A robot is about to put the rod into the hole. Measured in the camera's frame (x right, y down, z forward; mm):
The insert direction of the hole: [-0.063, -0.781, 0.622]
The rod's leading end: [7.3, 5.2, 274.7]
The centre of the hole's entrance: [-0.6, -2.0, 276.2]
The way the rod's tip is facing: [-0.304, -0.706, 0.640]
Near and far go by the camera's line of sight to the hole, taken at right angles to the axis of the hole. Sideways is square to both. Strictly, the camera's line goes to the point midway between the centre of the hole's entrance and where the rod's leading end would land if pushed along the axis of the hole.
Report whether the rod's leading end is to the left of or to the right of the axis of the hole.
Right

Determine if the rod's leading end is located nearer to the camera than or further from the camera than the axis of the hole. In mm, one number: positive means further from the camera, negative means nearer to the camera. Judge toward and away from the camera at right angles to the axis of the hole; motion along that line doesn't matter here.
3.7

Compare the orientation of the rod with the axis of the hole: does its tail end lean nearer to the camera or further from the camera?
Nearer

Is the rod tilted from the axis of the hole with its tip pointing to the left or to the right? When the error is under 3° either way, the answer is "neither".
Left
